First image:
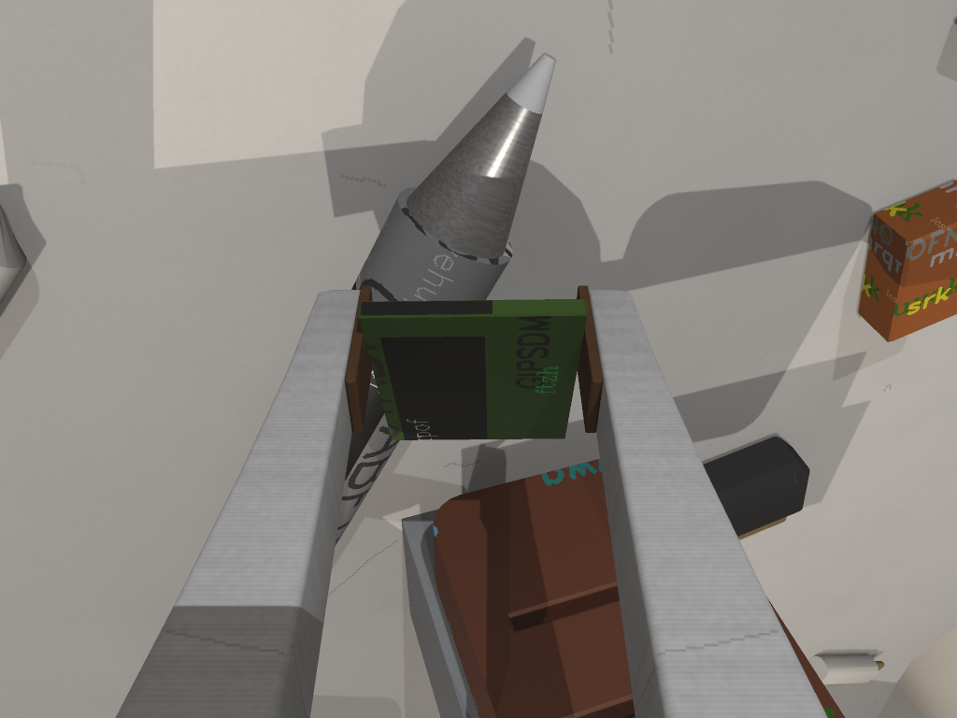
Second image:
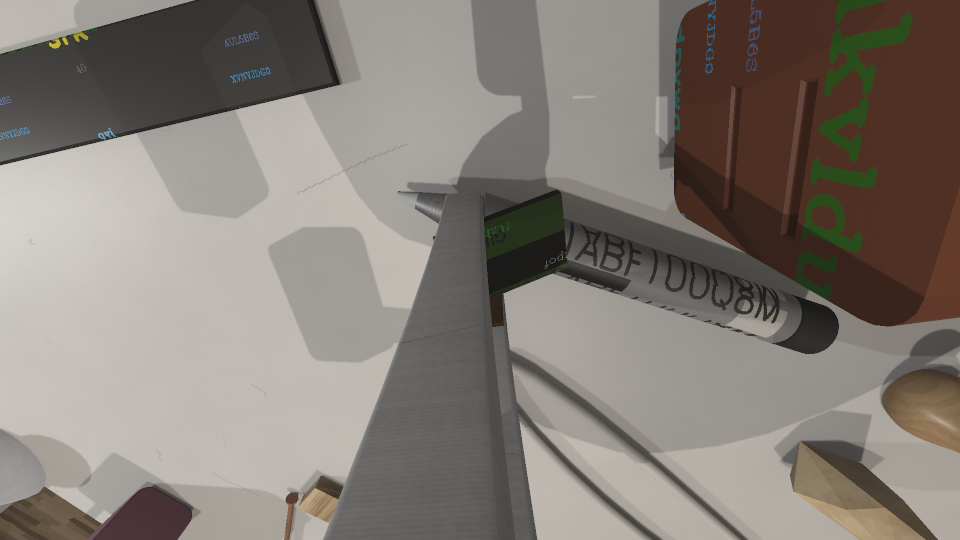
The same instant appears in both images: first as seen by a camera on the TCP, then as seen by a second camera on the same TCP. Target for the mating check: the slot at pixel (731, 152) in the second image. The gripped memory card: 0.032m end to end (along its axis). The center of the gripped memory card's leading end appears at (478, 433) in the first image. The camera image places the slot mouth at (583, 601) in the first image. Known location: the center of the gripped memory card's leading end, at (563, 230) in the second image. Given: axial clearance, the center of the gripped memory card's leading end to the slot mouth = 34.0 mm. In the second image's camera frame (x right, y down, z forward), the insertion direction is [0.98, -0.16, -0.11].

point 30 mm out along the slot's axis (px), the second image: (584, 179)
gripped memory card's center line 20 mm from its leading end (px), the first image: (475, 363)
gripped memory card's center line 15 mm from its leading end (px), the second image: (510, 251)
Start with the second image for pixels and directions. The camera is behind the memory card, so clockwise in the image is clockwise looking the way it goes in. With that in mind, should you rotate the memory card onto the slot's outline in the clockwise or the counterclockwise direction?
Rotate it in the counterclockwise direction.
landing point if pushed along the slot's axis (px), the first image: (476, 568)
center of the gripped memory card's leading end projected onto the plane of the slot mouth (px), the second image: (701, 207)
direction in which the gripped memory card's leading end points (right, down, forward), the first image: [0.02, 0.49, 0.87]
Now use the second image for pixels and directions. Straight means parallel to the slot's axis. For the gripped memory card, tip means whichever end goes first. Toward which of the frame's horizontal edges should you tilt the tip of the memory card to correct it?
Toward the bottom edge
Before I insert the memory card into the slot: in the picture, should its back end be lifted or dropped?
Lifted
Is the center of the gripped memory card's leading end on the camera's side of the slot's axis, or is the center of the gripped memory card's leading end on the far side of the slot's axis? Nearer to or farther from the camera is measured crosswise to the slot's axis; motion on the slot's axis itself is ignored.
far side
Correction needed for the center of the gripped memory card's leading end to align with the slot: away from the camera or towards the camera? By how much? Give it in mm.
14.8 mm towards
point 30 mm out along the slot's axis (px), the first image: (604, 487)
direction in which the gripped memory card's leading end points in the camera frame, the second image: [0.92, -0.37, 0.10]
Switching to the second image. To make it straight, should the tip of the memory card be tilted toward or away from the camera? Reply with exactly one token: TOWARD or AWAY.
TOWARD
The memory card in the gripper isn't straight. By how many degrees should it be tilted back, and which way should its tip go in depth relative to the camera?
13.4°, tip toward the camera
